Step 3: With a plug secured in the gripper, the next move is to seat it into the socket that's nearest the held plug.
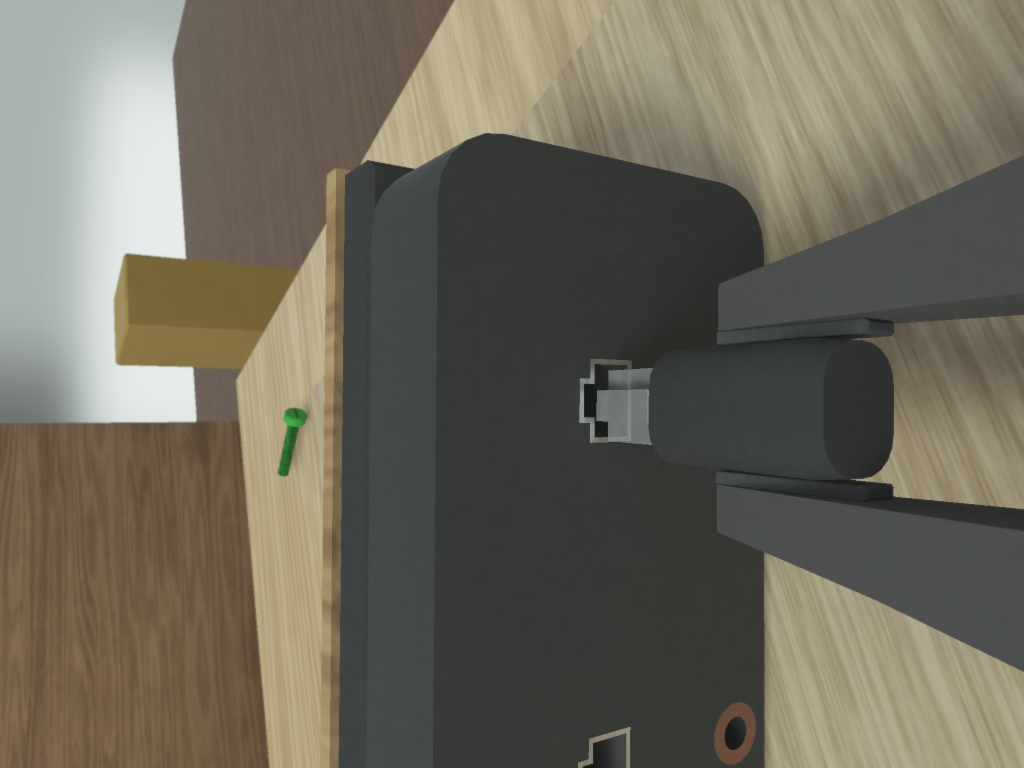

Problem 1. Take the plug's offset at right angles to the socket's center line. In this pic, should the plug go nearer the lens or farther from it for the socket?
Nearer
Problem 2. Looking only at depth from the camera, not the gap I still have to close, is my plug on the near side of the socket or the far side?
It's on the far side.
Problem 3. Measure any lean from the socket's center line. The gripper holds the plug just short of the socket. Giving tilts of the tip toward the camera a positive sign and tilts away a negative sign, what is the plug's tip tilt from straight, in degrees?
-8.2°
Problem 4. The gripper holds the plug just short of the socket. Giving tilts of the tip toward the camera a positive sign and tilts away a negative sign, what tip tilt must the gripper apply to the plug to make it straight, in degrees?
+8.2°
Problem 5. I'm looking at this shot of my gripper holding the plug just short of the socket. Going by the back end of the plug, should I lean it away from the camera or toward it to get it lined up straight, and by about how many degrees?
Away from the camera, 8.2°
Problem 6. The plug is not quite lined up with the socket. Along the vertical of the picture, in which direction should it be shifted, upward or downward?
Upward
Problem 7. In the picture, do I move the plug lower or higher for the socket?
Move it higher in the picture.
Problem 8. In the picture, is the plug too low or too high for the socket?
It's too low in the picture.
